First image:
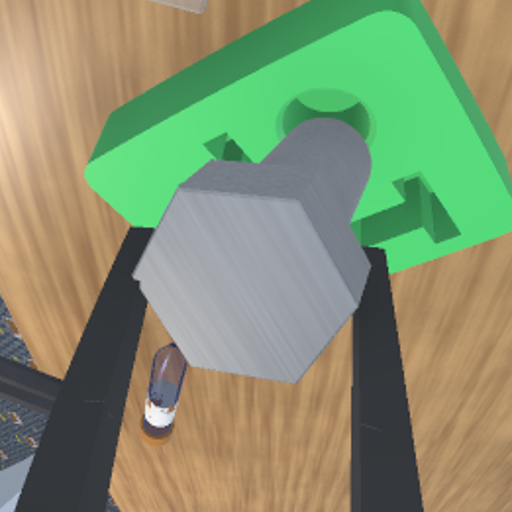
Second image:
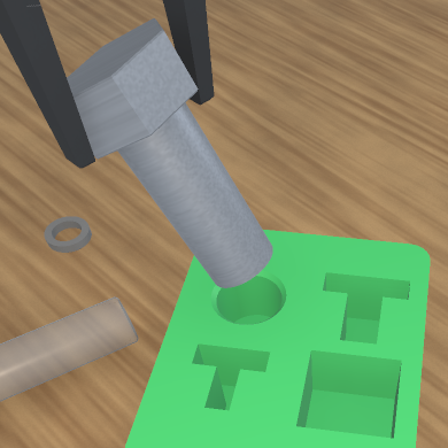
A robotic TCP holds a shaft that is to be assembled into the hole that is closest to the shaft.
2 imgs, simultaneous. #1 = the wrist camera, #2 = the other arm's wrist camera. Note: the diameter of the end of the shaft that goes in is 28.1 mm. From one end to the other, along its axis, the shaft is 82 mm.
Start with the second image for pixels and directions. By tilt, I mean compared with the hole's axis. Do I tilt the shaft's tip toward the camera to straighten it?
No.

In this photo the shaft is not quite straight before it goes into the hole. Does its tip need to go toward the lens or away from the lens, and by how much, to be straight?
Away from the lens, 12°

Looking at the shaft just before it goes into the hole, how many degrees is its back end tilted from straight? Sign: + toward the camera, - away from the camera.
-12°

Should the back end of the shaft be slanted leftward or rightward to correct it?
It should be slanted rightward.

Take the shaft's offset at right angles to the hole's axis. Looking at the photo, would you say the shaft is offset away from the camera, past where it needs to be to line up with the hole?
Yes

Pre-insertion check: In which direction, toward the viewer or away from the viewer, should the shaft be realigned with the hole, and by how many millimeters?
Toward the viewer, 1.1 mm
